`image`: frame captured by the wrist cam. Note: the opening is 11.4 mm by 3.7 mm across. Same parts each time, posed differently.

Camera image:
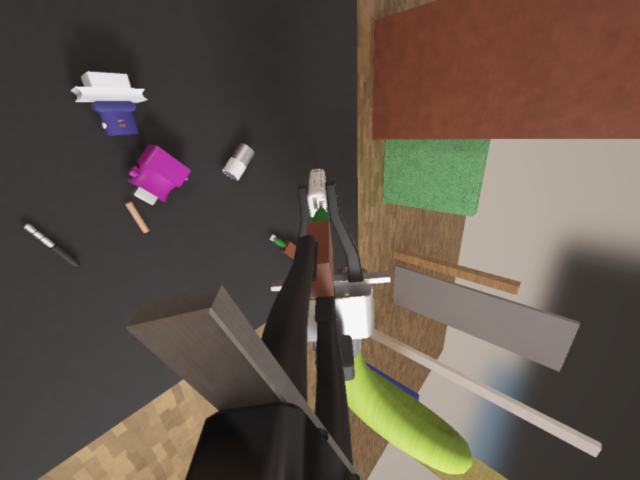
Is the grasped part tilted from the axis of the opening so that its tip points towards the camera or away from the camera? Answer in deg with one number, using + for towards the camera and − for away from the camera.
-3

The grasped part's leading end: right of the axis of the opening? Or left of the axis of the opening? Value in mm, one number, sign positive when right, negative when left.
5

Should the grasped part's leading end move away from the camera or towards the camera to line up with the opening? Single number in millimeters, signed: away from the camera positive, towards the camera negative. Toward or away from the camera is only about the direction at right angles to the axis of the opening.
4

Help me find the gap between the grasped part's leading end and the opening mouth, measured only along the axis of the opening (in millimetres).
11

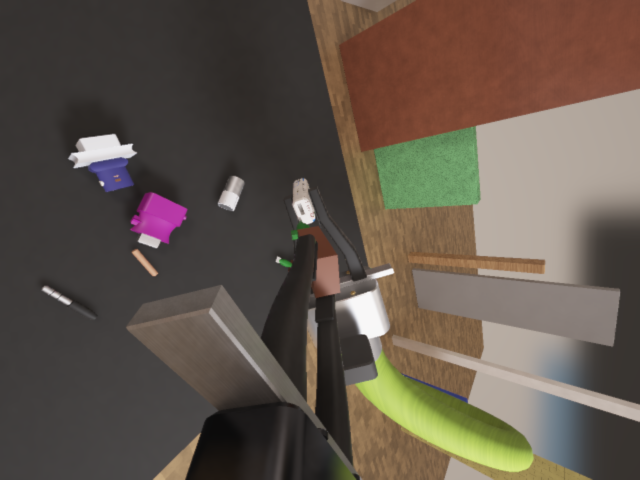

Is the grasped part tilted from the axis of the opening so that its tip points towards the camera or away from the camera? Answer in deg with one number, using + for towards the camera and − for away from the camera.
-9

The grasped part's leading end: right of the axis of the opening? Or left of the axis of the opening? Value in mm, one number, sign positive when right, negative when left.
-2

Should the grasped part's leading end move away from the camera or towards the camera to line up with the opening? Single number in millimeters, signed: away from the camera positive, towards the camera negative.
-3

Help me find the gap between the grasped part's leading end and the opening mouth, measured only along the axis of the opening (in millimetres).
19

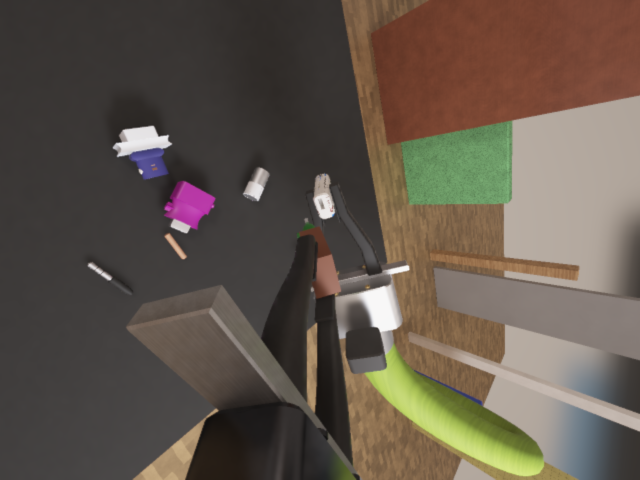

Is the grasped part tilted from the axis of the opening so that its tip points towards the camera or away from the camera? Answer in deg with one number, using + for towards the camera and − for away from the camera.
-13

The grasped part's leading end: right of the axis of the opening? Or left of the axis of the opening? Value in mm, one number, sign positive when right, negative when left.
-11

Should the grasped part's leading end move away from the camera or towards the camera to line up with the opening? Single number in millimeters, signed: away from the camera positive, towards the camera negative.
-4

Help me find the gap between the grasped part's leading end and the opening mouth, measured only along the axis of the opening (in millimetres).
31

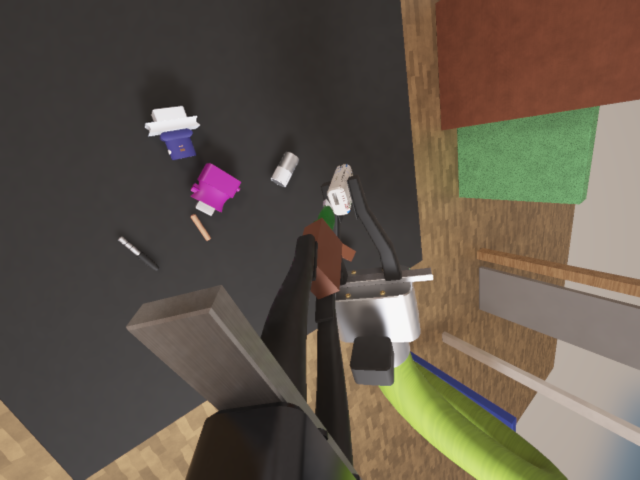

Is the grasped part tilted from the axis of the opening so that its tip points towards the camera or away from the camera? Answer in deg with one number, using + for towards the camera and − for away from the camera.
-3

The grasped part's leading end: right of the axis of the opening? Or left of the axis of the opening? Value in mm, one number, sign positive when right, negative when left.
-4

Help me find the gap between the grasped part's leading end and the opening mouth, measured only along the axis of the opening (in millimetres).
11

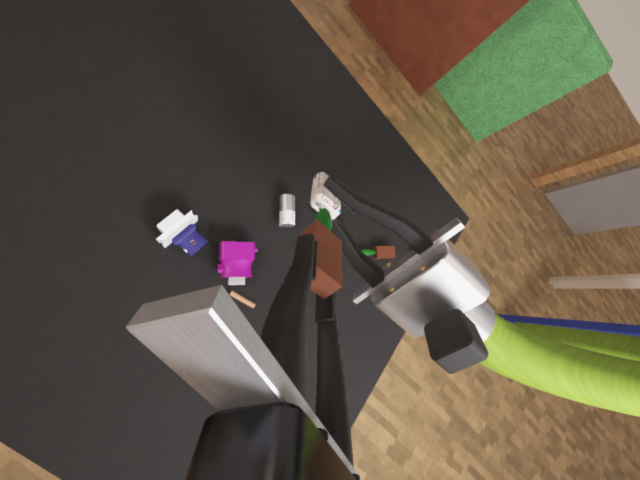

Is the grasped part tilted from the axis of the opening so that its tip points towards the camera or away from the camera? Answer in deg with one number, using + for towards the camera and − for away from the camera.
-1

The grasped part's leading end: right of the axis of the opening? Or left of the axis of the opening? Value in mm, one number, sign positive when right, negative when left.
3

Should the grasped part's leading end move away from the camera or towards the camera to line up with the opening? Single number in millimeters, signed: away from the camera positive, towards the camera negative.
1

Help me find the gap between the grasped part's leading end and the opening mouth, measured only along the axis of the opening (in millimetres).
3

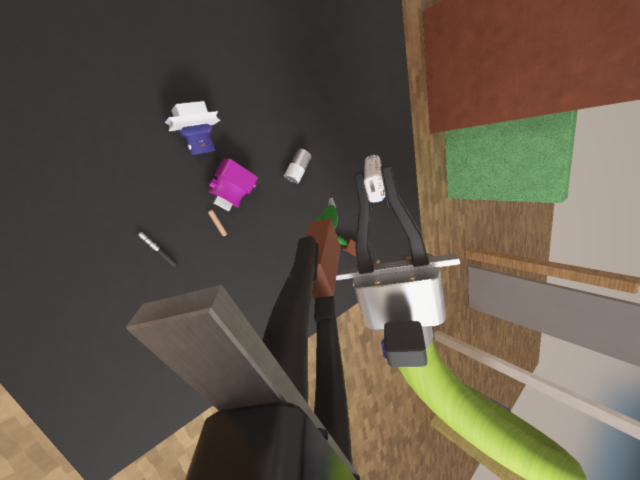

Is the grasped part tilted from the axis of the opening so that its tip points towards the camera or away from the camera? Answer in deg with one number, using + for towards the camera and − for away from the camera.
0

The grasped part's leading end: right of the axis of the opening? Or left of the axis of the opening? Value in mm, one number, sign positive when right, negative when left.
-30

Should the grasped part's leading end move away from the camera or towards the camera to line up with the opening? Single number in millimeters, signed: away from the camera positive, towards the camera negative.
-4

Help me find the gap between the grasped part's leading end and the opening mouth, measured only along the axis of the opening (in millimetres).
30

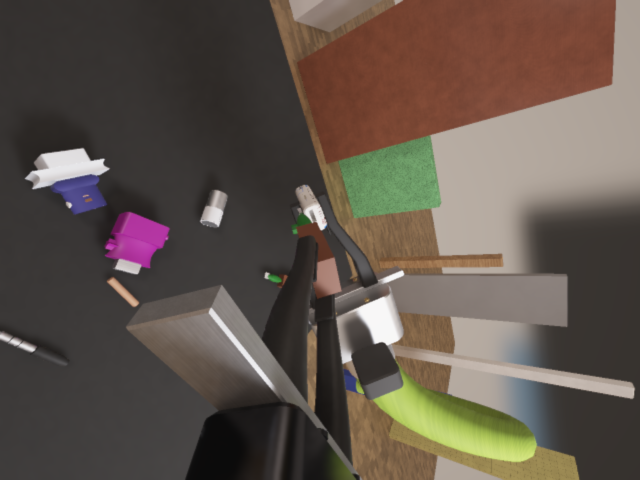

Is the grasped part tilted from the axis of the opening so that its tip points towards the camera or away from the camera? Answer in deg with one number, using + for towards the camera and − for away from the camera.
0

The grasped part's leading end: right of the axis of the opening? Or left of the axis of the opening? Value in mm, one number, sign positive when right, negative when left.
-8

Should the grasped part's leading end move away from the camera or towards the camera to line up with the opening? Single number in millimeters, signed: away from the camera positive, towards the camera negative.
7

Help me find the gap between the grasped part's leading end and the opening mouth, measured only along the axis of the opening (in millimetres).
1
